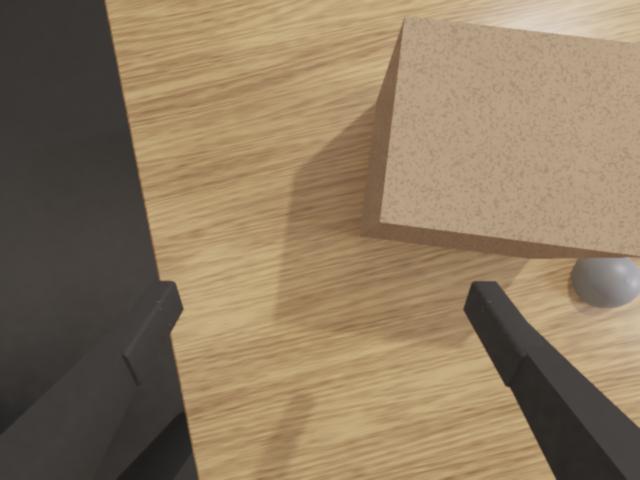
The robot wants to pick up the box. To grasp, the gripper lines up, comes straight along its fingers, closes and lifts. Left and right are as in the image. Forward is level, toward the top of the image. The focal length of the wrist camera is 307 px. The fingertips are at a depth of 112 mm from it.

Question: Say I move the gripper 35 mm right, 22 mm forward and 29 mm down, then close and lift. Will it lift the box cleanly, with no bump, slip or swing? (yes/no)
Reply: no

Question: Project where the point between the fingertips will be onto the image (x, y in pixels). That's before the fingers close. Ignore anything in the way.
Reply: (398, 240)

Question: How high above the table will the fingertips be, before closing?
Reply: 61 mm

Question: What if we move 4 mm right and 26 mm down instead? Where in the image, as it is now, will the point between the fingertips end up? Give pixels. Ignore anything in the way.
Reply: (331, 290)

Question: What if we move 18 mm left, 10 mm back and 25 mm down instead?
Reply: (282, 311)
